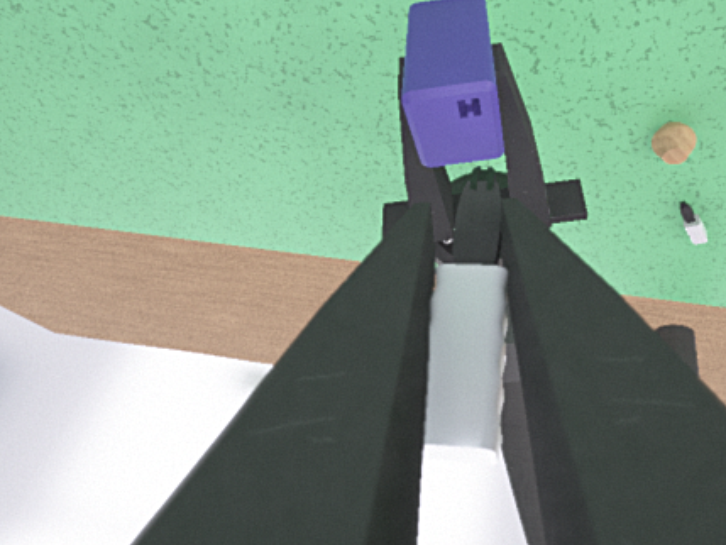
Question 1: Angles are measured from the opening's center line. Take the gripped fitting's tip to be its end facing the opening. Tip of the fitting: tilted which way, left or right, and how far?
8° to the right
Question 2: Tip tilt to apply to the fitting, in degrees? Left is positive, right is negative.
+8°
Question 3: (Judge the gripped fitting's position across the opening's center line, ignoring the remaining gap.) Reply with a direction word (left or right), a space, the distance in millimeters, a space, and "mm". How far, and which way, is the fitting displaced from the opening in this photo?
right 2.7 mm
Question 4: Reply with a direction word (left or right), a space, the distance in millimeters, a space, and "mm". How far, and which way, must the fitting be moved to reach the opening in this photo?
left 2.7 mm
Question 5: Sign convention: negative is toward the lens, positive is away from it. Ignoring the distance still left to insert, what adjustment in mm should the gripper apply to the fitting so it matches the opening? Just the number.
1.4
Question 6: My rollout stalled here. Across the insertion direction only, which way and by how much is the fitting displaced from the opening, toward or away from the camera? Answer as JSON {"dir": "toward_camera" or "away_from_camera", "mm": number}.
{"dir": "toward_camera", "mm": 1.4}
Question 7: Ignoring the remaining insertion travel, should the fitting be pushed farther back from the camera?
Yes.
